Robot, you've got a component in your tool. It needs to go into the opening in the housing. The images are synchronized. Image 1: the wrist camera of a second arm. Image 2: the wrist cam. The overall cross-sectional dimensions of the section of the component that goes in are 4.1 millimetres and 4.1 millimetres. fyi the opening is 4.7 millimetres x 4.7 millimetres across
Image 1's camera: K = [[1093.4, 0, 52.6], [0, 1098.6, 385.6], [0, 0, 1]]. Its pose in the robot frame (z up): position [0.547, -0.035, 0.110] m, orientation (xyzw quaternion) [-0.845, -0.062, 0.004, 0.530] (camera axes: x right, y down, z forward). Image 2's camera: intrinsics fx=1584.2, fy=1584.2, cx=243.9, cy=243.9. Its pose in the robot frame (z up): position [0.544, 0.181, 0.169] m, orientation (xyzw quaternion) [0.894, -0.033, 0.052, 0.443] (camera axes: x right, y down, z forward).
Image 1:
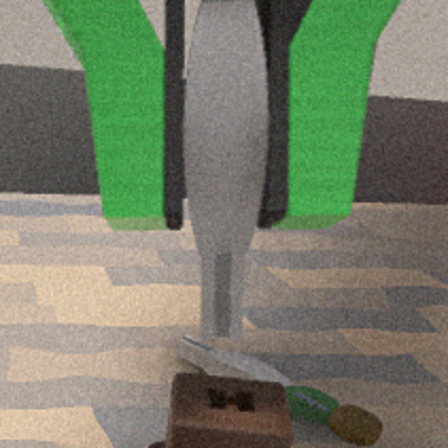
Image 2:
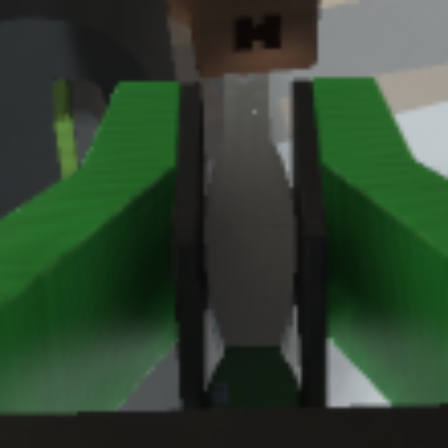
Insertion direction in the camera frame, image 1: [-0.06, 0.90, 0.44]
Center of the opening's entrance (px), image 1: [231, 400]
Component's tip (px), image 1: [220, 334]

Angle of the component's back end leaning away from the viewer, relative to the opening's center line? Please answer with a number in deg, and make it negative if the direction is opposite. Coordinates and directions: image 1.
3

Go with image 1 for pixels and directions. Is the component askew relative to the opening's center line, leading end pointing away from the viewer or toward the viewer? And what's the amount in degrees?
Toward, 3°
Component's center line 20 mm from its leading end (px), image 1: [224, 136]
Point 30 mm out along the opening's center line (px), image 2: [301, 277]
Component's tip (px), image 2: [246, 88]
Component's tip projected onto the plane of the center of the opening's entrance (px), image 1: [212, 397]
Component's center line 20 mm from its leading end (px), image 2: [250, 246]

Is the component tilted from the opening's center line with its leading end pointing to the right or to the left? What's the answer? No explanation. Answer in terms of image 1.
Right

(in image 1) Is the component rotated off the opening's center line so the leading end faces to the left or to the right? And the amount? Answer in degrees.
Right, 6°

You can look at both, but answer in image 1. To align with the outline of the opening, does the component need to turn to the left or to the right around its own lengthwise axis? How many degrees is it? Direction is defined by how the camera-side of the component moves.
0°
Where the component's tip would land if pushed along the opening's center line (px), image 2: [237, 34]
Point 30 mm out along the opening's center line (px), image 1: [273, 112]
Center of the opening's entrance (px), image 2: [257, 33]

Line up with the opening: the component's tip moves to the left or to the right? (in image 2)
Right

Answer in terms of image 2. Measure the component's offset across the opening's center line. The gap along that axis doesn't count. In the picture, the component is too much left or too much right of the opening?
Too much left
